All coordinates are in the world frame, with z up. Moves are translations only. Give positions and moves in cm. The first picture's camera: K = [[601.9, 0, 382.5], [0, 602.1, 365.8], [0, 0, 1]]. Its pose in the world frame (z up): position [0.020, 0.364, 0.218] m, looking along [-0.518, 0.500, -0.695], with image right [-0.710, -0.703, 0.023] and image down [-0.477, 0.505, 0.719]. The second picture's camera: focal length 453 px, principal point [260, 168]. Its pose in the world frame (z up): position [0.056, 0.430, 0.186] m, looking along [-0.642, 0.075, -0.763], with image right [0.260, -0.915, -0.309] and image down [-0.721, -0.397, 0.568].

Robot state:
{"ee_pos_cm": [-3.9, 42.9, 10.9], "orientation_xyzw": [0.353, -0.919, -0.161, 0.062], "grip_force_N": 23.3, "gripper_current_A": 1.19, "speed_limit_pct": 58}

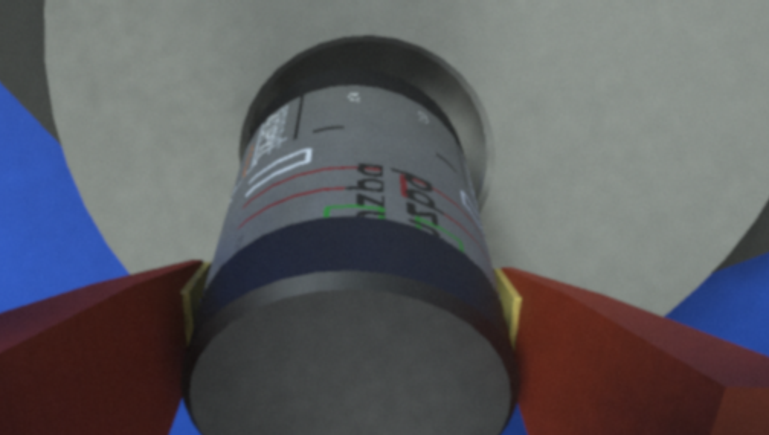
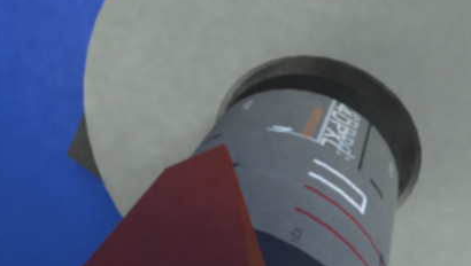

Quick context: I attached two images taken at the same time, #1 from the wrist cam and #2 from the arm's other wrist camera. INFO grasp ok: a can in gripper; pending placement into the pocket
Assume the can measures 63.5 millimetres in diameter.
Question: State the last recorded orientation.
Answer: [0.353, -0.919, -0.161, 0.062]

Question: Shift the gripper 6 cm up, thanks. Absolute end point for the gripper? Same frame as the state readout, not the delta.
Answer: [-3.9, 42.9, 16.9]

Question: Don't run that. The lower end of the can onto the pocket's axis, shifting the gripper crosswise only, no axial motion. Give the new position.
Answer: [-4.3, 42.7, 10.9]
